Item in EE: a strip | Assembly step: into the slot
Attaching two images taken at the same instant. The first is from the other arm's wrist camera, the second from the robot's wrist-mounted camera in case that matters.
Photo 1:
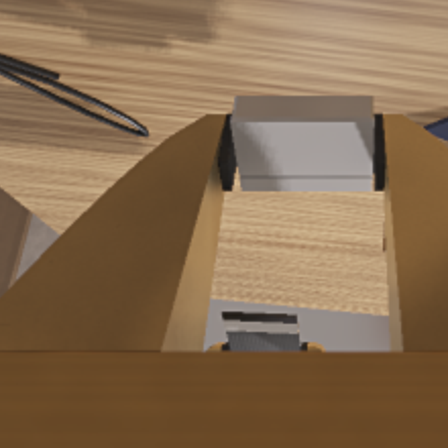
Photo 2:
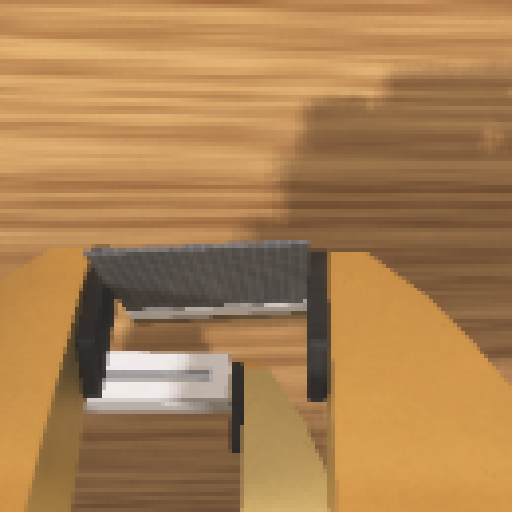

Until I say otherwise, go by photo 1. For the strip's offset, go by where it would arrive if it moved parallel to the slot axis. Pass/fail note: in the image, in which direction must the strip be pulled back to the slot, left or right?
Right
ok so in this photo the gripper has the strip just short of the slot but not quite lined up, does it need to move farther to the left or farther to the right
farther to the right
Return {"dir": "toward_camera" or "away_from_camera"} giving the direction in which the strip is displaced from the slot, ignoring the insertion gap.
{"dir": "away_from_camera"}
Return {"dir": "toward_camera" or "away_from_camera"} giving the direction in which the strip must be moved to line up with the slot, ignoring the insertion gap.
{"dir": "toward_camera"}
